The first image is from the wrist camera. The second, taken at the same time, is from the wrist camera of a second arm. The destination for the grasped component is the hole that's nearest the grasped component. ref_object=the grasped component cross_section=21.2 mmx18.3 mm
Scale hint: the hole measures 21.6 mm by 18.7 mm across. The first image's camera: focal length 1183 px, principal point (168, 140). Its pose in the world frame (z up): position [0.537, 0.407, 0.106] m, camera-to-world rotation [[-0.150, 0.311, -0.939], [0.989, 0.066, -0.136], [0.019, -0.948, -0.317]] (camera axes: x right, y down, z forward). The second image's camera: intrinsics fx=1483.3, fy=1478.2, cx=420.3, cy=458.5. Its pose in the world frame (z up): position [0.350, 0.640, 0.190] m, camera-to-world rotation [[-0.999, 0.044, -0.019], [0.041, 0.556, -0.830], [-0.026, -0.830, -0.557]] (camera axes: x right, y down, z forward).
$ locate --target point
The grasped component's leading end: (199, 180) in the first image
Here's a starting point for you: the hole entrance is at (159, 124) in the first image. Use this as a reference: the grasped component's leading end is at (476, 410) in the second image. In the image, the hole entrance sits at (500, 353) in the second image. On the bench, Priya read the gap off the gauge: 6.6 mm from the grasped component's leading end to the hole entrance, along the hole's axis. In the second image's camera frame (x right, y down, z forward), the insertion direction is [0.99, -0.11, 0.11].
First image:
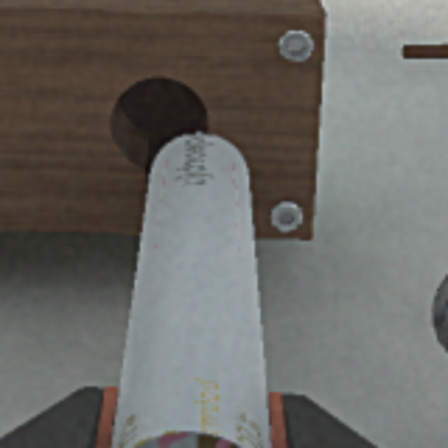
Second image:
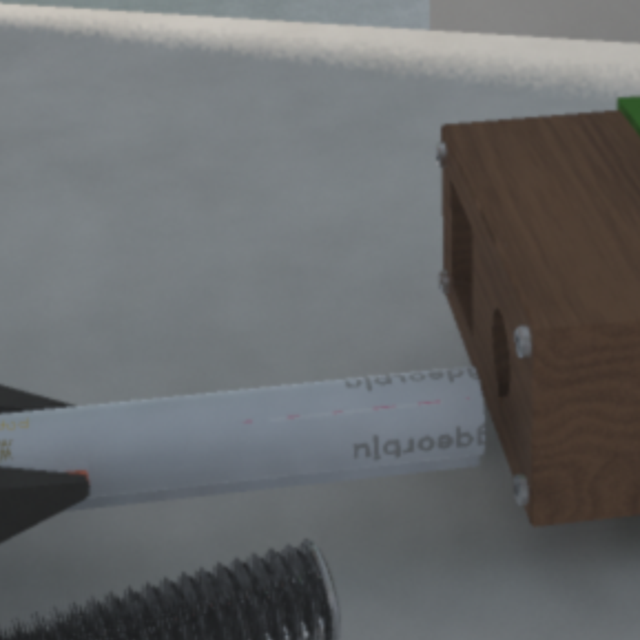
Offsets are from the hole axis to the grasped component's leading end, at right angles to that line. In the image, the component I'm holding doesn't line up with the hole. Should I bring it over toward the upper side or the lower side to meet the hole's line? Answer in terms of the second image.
upper
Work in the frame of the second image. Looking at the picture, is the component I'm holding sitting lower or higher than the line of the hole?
lower
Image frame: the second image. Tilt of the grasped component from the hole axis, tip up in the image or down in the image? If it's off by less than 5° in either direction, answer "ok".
ok
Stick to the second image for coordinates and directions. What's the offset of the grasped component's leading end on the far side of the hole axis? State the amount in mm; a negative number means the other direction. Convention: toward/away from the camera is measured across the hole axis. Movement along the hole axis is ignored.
-2.2
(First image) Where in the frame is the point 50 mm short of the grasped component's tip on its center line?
(195, 300)
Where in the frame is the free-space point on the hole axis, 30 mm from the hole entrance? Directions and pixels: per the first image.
(152, 180)
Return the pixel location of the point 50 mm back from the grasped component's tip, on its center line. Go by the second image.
(231, 436)
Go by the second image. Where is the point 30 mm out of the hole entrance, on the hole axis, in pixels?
(356, 367)
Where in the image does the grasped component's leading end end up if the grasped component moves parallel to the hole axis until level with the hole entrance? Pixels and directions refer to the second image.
(508, 407)
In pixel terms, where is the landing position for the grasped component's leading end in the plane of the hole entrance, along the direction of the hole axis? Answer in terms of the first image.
(199, 168)
